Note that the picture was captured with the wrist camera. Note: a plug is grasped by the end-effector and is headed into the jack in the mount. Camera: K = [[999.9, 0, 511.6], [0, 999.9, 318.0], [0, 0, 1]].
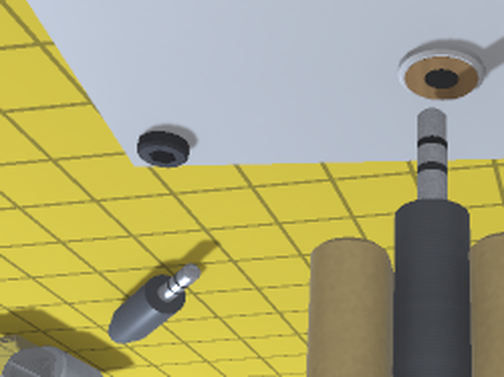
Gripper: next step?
Move the plug 1 mm right and 5 mm closer to the camera. Then slide it straight in.
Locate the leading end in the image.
[432, 114]
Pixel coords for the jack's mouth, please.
[441, 78]
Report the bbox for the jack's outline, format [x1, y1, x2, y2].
[424, 68, 458, 88]
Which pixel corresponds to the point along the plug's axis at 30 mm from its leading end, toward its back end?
[432, 348]
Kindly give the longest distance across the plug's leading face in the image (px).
21 px
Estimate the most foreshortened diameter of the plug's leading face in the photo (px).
12 px
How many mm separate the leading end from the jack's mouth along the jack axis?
2 mm
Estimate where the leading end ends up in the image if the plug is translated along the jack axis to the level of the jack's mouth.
[431, 102]
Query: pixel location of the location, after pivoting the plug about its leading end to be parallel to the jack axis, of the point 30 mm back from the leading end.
[434, 351]
